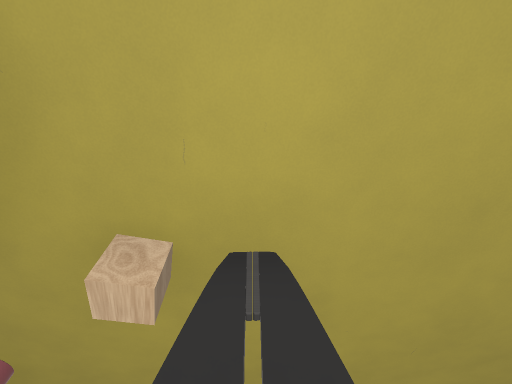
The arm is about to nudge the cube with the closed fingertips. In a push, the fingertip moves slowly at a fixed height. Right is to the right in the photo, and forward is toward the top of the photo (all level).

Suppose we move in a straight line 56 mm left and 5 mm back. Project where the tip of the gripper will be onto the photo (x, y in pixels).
[127, 264]

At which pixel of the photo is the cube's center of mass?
[135, 278]

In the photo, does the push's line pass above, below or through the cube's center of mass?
Above it

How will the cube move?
It slides, and turns counterclockwise by about 70° (seen from above).
